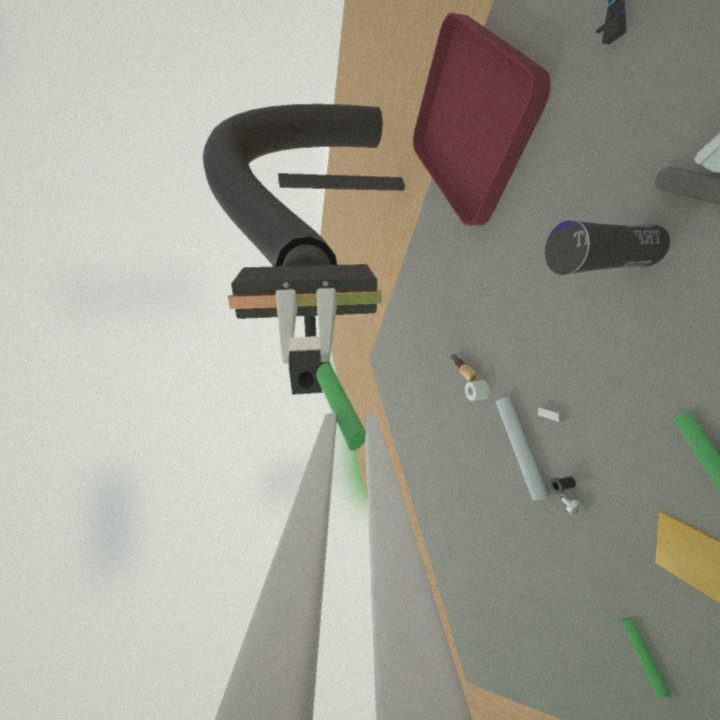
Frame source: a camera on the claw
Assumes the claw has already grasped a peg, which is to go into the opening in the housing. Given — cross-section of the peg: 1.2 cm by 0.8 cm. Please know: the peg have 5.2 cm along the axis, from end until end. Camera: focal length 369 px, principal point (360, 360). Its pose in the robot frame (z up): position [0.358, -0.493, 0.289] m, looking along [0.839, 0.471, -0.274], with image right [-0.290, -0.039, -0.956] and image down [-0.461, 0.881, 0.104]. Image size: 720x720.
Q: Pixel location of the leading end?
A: (324, 371)
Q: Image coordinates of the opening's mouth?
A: (306, 380)
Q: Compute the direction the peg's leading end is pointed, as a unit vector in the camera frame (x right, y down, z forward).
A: [-0.36, -0.56, 0.75]
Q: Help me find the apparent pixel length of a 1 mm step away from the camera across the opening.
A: 1.3
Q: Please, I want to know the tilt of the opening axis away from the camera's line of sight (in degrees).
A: 43 degrees
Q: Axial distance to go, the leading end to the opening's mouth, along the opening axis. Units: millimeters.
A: 1 mm
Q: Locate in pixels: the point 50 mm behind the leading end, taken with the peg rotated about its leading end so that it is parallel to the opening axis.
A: (329, 448)
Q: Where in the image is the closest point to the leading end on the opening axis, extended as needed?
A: (306, 382)
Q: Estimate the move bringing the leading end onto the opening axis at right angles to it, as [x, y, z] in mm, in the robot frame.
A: [3.1, 7.3, 9.4]
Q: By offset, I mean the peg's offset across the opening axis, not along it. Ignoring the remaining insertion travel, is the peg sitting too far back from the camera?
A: No.
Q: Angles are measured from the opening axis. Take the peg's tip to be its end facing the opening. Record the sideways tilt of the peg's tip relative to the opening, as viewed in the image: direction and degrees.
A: Left, 14°
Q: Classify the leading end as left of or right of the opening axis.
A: Right
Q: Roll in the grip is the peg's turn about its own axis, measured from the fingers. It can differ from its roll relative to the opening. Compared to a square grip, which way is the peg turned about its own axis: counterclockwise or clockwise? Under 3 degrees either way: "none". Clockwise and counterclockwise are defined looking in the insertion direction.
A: Clockwise
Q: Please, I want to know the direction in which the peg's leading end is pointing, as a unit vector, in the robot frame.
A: [0.99, -0.13, 0.08]
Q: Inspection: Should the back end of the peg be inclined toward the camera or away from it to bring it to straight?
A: The back end should be inclined 4° away from the camera.
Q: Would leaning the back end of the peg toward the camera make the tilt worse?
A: Yes
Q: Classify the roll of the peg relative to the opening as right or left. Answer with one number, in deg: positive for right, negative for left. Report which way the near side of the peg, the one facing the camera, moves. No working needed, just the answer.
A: 22
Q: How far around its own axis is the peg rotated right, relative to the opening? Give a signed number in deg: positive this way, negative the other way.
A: 22
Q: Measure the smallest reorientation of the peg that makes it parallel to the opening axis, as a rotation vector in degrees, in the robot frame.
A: [2, 14, -5]
